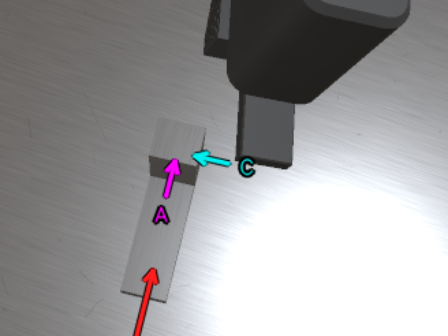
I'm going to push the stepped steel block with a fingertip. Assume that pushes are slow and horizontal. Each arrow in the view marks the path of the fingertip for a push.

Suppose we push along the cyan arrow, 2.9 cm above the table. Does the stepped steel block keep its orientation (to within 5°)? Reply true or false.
false
